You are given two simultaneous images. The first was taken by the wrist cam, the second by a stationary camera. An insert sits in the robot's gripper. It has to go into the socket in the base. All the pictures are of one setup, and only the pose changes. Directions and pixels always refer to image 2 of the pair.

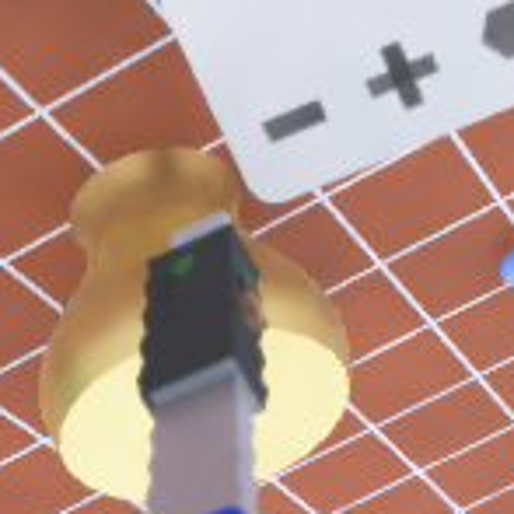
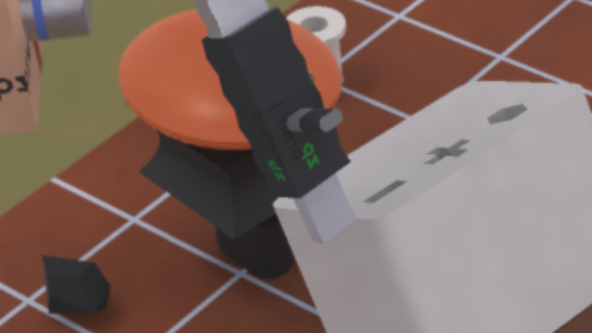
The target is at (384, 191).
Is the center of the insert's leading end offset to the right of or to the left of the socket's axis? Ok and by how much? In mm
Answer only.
Left, 11.0 mm

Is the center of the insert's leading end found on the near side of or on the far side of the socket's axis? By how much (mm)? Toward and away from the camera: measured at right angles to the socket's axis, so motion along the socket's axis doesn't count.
Near side, 16.4 mm

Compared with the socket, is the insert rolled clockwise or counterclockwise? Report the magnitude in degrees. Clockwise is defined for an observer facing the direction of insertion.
Counterclockwise, 3 deg

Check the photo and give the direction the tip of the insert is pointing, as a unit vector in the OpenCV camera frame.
[0.35, 0.86, 0.37]

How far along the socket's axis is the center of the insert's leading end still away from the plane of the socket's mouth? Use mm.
2.2 mm

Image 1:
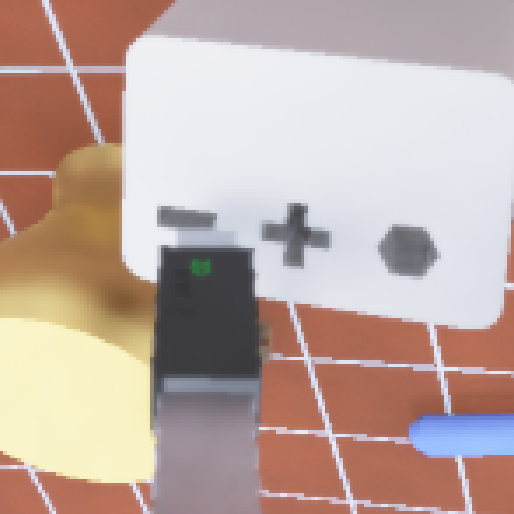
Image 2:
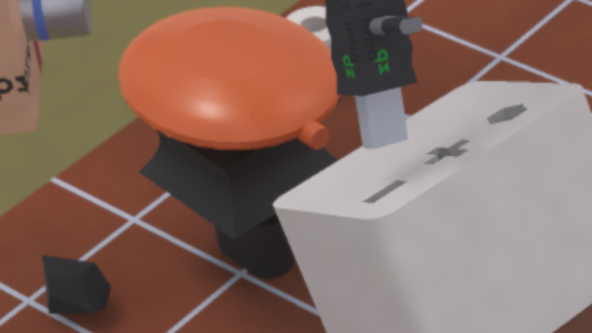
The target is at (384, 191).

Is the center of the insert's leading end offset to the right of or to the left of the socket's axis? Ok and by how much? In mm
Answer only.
Right, 3.4 mm

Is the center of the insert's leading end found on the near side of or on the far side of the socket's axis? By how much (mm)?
Far side, 3.5 mm

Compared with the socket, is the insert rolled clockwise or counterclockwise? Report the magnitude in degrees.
0 deg

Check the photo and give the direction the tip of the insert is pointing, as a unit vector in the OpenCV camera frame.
[0.13, 0.97, 0.20]

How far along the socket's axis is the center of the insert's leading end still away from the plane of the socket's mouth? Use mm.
7.4 mm

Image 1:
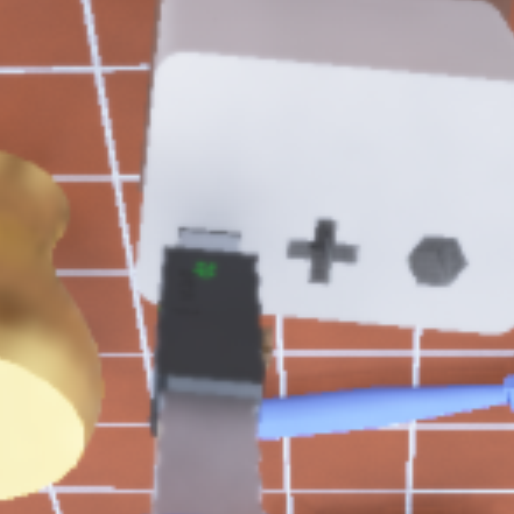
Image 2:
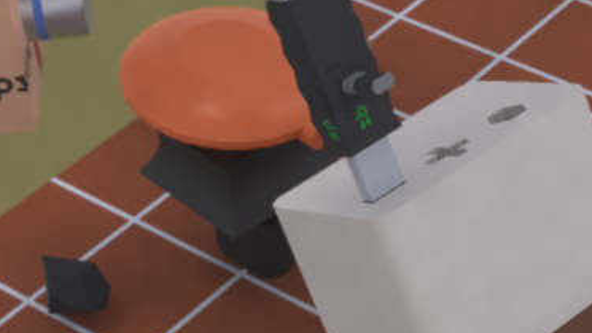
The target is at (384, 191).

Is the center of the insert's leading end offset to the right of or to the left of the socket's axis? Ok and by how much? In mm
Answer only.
0.0 mm

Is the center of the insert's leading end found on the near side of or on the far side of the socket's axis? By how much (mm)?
Near side, 0.1 mm

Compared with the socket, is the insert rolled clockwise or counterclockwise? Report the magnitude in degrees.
0 deg

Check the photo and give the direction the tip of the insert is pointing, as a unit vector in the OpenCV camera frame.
[0.33, 0.88, 0.34]

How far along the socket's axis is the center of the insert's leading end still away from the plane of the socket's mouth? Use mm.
0.2 mm

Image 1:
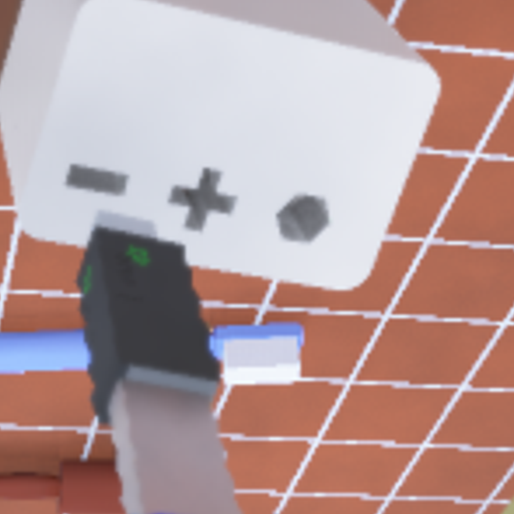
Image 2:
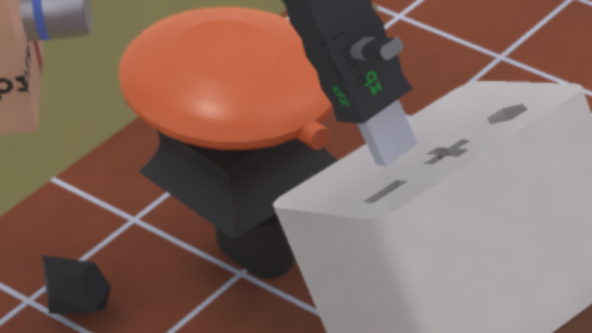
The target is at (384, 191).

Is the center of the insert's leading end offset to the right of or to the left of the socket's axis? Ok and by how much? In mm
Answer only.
Right, 4.7 mm

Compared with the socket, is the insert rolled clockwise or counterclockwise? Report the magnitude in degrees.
0 deg

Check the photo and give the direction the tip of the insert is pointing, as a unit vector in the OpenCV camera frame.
[0.37, 0.85, 0.38]

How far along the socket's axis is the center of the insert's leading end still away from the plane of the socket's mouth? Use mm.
6.0 mm
